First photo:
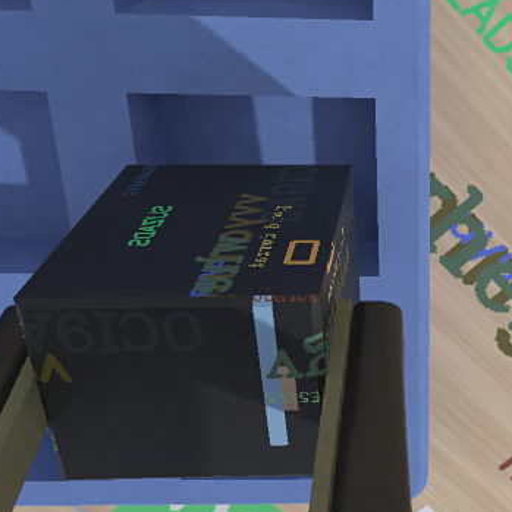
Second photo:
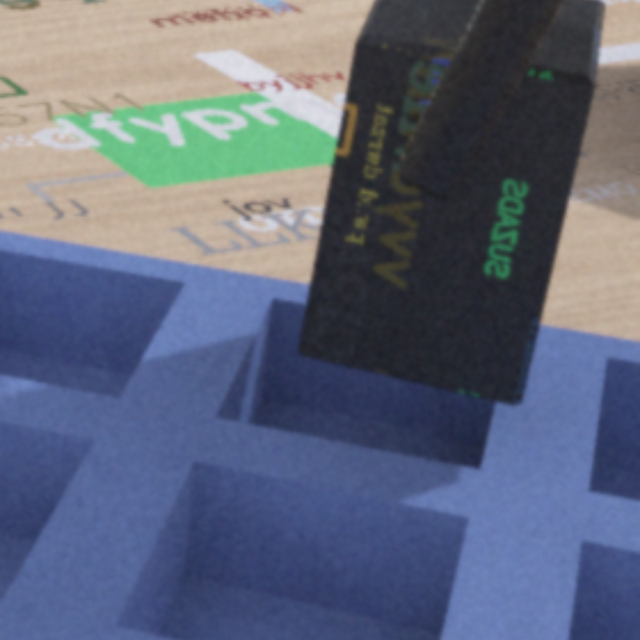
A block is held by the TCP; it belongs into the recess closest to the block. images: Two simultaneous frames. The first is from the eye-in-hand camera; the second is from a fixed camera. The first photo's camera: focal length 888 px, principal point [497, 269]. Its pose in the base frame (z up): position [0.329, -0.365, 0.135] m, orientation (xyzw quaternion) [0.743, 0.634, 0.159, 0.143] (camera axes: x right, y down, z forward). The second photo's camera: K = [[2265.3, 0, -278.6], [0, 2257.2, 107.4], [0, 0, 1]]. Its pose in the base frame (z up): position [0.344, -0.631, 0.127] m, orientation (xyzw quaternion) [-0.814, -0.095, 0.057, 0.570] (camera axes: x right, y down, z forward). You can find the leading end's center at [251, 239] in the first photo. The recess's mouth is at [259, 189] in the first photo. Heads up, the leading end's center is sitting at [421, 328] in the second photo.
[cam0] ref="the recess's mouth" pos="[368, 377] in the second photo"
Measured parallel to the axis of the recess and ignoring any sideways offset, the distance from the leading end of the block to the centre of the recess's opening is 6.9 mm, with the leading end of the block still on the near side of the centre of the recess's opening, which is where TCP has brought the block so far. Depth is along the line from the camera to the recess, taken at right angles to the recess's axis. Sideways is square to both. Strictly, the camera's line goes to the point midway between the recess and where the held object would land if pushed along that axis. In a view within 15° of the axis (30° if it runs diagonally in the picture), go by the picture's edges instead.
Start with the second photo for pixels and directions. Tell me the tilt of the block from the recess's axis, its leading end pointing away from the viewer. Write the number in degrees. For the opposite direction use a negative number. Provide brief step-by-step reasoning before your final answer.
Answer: If it were straight, the block would be seen about 66° from end-on
It's seen about 66° from end-on
Its back end leans 66 - 66 = 0°
Answer: 0
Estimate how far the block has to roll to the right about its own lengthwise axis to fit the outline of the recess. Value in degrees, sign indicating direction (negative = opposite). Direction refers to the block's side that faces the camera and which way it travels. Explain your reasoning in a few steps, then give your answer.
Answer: Across its leading end, its midline runs from [323, 306] to [521, 351]
Matched to the recess, that would run from [323, 305] to [521, 352]
So it's rolled about 1° to the right
Answer: -1
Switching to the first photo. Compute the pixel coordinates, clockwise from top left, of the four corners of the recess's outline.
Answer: [126, 92], [375, 98], [379, 276], [151, 274]
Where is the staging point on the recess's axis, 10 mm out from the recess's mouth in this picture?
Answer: [245, 214]
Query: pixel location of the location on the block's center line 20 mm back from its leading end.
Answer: [218, 315]
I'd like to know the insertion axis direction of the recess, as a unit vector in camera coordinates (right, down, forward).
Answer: [-0.06, -0.41, 0.91]
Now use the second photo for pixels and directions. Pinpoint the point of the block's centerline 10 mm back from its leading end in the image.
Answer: [438, 244]
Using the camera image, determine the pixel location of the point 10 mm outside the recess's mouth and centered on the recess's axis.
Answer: [379, 294]
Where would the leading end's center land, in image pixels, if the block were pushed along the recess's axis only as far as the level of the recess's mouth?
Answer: [413, 386]
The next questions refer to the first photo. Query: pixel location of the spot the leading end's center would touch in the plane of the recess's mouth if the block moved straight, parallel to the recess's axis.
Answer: [260, 221]
